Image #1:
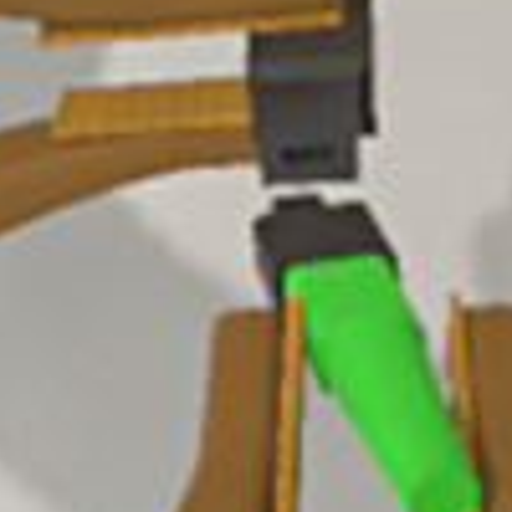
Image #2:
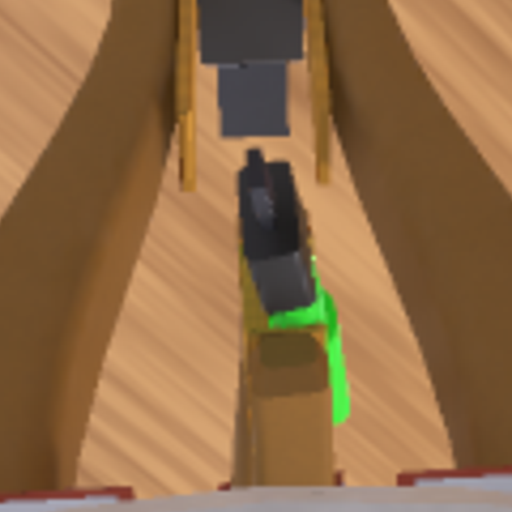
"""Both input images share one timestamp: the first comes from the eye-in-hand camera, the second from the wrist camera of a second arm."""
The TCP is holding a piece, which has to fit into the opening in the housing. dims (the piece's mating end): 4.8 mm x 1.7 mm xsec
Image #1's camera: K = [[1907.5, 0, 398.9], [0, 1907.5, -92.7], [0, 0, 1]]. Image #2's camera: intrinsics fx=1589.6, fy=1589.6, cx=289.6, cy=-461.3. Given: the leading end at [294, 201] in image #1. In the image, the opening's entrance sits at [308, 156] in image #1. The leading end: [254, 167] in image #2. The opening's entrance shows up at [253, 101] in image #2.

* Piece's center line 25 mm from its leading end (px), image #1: [356, 326]
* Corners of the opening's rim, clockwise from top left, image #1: [281, 148], [334, 145], [336, 163], [283, 166]
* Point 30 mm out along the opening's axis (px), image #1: [299, 358]
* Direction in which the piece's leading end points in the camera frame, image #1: [-0.25, -0.25, 0.93]
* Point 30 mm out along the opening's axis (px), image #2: [260, 324]
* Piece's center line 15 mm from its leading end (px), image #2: [279, 246]
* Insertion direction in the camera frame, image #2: [-0.02, -0.93, -0.38]
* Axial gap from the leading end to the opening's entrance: 7.4 mm
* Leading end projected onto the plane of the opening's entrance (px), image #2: [252, 109]
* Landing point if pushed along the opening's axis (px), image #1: [297, 157]
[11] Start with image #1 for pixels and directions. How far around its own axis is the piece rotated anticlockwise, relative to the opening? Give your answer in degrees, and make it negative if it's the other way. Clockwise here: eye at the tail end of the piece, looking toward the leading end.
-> -3
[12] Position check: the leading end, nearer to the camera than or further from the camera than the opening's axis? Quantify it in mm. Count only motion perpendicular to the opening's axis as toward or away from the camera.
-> 0.2 mm further
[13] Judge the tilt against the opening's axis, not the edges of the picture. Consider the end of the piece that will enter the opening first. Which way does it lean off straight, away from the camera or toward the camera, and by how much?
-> Away from the camera, 11°
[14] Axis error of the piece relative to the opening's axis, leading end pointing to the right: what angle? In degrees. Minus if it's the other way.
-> -13
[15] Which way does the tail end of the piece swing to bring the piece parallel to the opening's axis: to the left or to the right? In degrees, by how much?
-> 13° left
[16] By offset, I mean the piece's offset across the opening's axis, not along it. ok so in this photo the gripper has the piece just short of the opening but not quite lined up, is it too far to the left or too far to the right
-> too far to the left
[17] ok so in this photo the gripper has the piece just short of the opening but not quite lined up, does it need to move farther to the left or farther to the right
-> farther to the right
